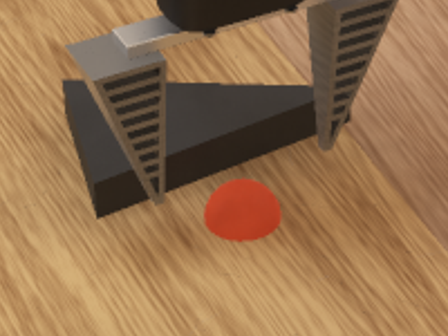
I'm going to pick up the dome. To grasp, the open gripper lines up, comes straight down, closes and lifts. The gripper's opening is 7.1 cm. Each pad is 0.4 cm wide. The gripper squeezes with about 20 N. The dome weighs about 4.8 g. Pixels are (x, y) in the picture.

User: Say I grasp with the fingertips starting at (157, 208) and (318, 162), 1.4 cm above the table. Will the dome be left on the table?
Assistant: Yes
